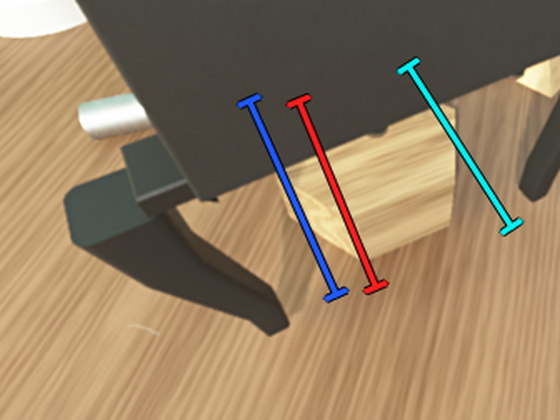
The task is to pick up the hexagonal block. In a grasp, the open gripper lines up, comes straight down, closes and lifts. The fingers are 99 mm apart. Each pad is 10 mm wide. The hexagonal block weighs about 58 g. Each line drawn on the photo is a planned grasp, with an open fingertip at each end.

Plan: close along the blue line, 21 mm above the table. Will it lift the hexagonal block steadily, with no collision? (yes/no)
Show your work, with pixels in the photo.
Open fingertips: (249, 100) and (336, 294)
Way in: clear.
The fingers overlap it by 6 mm from their tips.
They meet a corner or a slope.
That's too steep for friction to hold.
Answer: no
